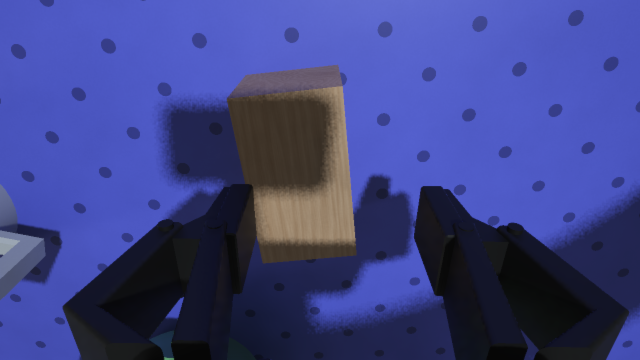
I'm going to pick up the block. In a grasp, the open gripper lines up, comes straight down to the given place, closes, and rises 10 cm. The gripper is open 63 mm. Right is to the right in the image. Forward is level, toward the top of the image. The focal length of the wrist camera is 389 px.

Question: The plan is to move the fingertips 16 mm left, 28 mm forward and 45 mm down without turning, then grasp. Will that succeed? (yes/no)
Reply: yes

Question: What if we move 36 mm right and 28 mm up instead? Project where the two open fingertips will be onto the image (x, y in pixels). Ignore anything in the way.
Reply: (353, 256) and (547, 258)

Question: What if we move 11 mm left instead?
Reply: (227, 211) and (389, 213)

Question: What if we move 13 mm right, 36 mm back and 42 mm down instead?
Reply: (297, 227) and (416, 229)

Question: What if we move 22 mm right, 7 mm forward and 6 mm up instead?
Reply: (310, 203) and (482, 205)

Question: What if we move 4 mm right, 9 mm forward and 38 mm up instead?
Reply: (247, 253) and (464, 255)
